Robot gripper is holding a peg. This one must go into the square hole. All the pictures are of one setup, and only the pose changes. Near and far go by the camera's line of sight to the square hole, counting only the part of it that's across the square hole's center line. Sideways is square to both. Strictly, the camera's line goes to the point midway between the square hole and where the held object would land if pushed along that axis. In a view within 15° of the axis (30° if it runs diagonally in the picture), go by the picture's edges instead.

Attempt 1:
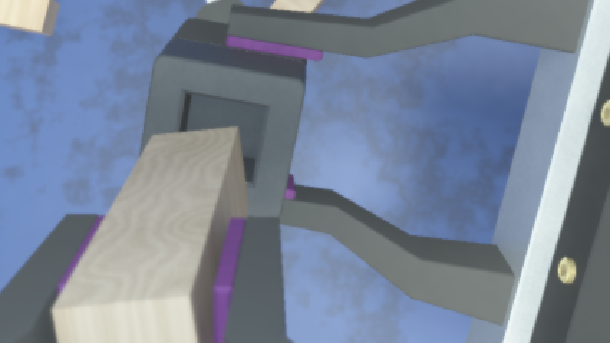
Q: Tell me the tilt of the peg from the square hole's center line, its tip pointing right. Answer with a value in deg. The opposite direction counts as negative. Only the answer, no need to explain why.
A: 0

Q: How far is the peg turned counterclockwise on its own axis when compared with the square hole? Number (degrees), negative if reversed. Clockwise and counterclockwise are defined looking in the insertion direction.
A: 17

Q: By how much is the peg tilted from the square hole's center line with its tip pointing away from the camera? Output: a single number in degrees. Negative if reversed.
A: 0
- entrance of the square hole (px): (218, 139)
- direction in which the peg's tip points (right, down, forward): [0.01, -0.22, 0.98]
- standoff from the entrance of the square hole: 11.6 mm

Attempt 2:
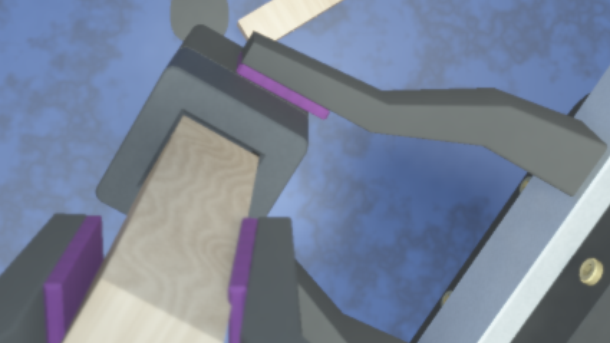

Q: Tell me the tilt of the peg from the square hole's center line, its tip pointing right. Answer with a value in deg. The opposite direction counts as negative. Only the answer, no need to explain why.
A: 0

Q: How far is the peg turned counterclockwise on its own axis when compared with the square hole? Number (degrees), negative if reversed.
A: 0

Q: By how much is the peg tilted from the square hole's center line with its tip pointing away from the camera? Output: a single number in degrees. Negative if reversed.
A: 0
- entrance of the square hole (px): (200, 170)
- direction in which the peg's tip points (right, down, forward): [0.01, -0.22, 0.98]
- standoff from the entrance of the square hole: 0.2 mm

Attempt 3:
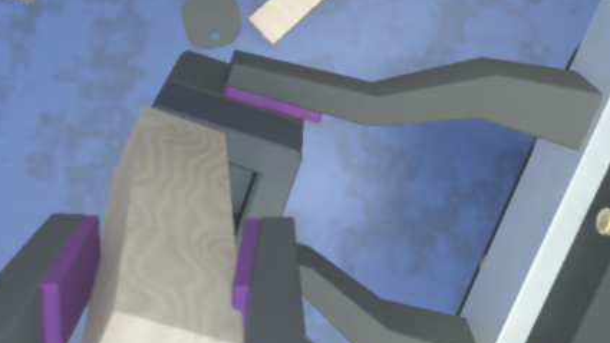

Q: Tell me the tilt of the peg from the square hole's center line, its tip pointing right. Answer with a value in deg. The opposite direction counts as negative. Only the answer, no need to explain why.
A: -9

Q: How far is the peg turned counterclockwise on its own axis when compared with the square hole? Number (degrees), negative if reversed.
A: -5

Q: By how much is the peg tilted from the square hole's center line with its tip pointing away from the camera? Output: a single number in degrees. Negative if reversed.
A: 0
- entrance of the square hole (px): (204, 199)
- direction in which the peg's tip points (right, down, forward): [-0.13, -0.31, 0.94]
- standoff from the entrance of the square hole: 3.0 mm

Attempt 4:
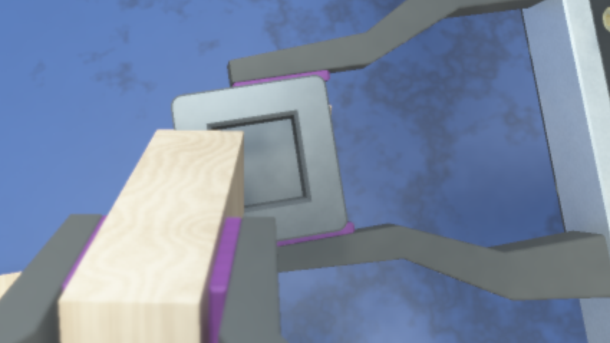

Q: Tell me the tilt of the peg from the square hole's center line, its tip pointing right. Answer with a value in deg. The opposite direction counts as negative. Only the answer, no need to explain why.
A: 4

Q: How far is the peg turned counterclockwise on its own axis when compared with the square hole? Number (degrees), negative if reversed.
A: -9

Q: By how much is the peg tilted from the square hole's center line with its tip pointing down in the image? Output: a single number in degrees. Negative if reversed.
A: -22
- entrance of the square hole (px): (259, 162)
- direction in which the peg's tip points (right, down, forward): [0.01, -0.22, 0.98]

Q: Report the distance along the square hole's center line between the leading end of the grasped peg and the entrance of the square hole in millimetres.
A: Can't tell exactly from nearly end-on: roughly 0 to 14 mm. A look from the side would settle it.

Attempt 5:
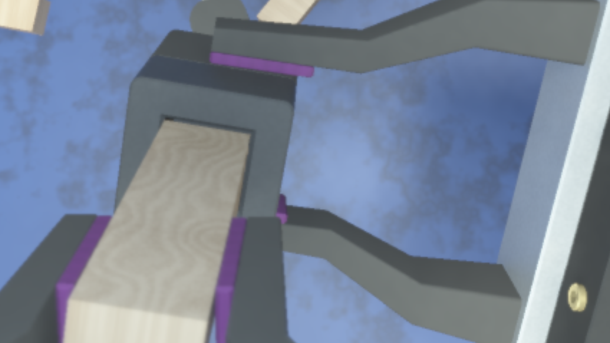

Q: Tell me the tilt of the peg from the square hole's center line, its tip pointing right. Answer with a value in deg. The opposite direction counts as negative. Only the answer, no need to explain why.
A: 0

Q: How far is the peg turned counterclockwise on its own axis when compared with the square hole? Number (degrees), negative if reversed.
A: 0

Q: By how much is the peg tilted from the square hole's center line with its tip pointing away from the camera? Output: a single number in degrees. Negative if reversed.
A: 0
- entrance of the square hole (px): (201, 166)
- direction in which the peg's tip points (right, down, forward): [0.01, -0.25, 0.97]
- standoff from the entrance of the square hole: 0.2 mm

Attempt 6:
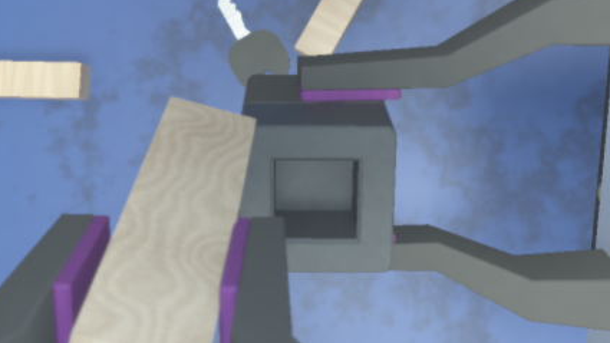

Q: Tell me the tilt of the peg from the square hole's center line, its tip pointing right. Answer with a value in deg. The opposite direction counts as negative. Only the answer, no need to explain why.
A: 2

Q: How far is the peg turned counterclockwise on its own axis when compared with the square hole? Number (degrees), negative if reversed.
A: -15

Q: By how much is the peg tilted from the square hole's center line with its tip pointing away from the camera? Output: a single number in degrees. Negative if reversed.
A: -10
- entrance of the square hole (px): (316, 201)
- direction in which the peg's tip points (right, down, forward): [0.03, -0.39, 0.92]
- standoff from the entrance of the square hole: 3.9 mm

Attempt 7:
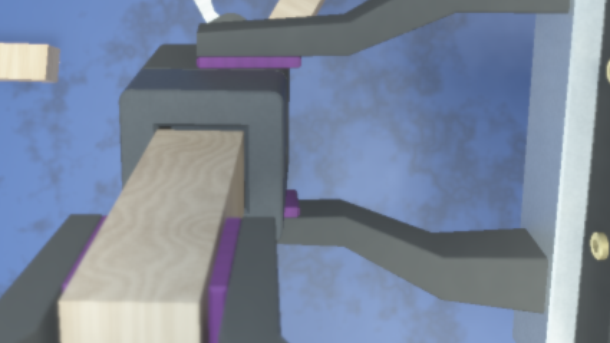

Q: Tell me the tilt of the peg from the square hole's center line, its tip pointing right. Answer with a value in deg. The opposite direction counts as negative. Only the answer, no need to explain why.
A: 0

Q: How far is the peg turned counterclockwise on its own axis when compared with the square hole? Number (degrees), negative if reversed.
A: 0

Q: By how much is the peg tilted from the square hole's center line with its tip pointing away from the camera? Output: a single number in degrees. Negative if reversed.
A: 0
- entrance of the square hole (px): (201, 169)
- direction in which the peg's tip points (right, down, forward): [0.01, -0.22, 0.98]
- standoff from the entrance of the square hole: 1.0 mm

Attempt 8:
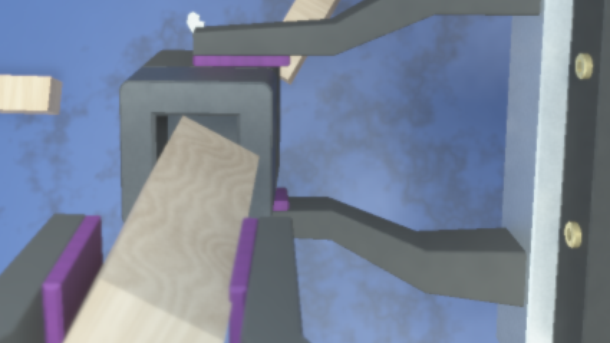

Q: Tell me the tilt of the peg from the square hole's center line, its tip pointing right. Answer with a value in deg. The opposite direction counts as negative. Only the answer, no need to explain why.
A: -2

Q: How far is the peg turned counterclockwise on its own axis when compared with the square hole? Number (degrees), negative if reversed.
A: -29

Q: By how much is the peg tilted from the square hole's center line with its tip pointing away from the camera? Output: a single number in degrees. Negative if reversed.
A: -4
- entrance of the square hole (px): (195, 156)
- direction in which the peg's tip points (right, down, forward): [0.01, -0.22, 0.98]
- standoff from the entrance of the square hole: 10.8 mm
